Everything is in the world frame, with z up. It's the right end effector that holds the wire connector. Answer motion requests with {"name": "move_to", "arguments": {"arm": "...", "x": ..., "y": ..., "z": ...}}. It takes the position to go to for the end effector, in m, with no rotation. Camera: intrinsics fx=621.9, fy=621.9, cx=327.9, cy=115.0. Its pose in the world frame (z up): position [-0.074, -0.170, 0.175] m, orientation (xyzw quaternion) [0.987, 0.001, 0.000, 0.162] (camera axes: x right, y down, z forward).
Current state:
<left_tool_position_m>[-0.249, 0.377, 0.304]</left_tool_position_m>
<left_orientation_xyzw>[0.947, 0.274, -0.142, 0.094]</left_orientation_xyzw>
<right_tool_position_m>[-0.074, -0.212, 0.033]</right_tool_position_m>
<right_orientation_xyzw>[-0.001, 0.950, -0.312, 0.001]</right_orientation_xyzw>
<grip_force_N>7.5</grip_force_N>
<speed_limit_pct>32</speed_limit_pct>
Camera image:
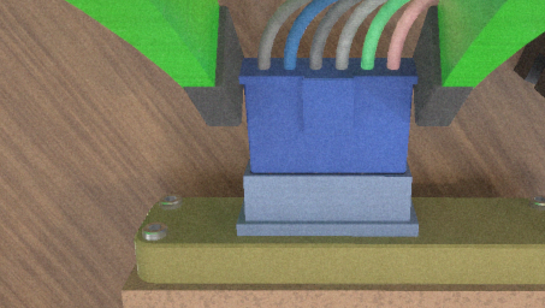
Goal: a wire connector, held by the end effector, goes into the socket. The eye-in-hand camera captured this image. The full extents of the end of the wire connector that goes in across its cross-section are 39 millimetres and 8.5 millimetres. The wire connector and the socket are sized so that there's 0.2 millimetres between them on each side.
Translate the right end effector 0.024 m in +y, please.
{"name": "move_to", "arguments": {"arm": "right", "x": -0.074, "y": -0.188, "z": 0.033}}
